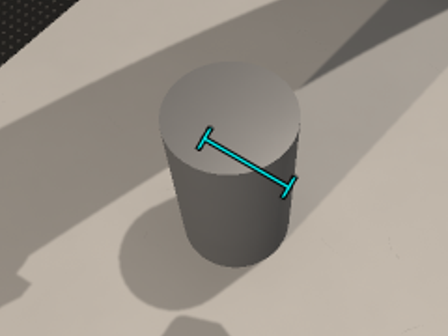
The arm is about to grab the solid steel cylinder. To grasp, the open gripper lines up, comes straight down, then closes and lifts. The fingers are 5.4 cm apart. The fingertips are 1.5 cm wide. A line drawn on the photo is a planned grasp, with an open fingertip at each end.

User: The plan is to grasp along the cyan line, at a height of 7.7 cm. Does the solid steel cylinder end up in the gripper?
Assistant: No
